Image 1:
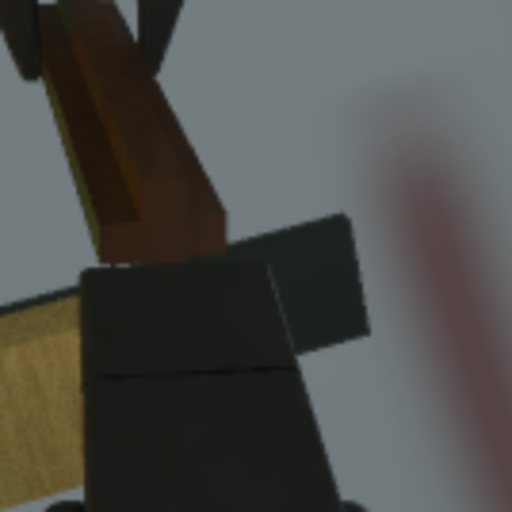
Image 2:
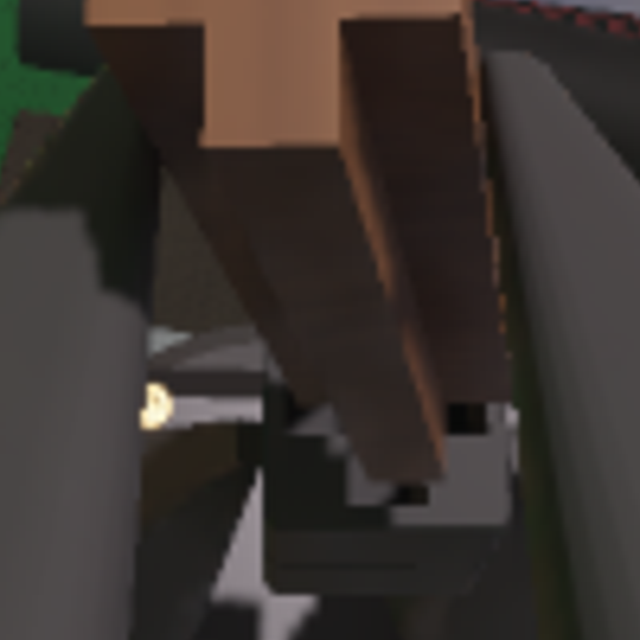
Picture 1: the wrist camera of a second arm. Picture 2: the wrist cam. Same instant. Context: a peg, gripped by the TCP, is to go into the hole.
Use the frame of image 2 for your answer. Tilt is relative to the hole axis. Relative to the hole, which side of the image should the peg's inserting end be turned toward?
Left

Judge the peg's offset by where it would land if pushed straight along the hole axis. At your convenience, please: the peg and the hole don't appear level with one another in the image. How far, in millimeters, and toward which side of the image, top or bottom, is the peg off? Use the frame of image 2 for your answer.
Toward the bottom, 1.6 mm

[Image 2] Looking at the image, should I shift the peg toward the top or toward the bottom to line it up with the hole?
Shift it toward the top of the image.
